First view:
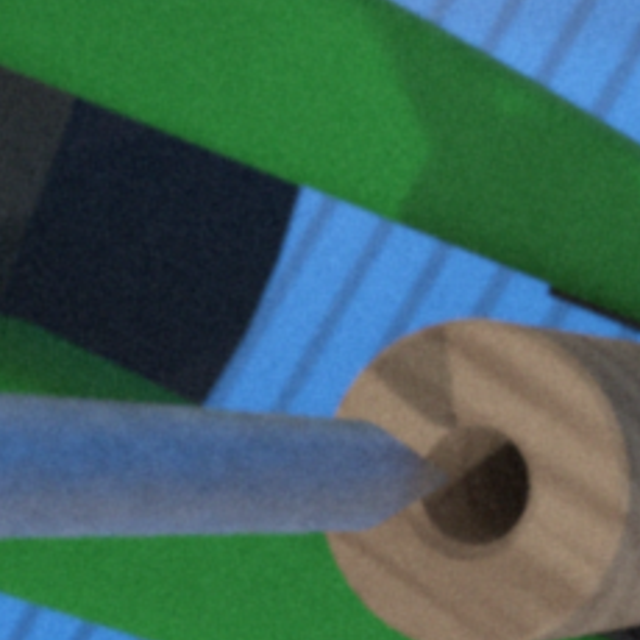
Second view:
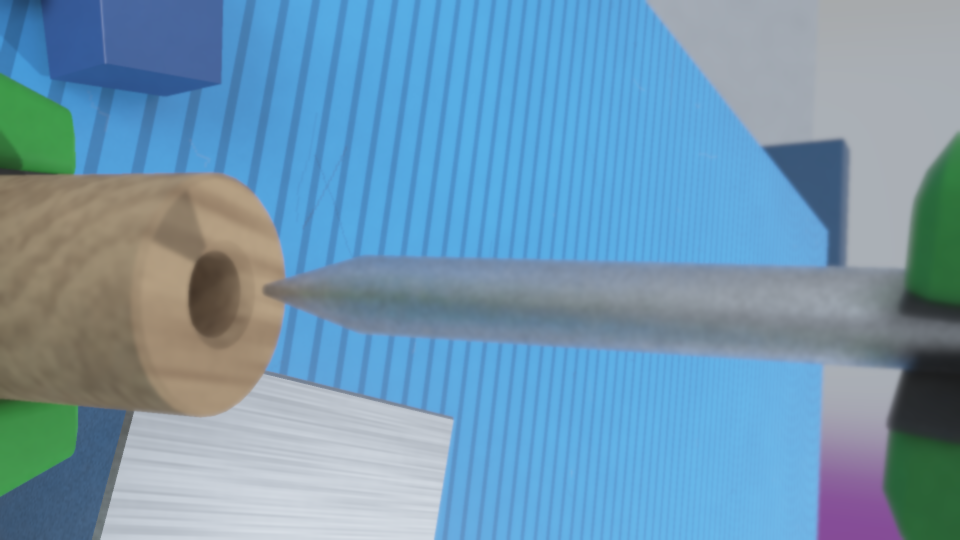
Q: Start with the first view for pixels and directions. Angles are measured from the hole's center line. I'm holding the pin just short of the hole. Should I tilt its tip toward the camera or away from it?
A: Away from the camera.
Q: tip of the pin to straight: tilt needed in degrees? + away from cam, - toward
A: +3°
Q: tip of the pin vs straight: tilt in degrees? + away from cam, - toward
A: -3°
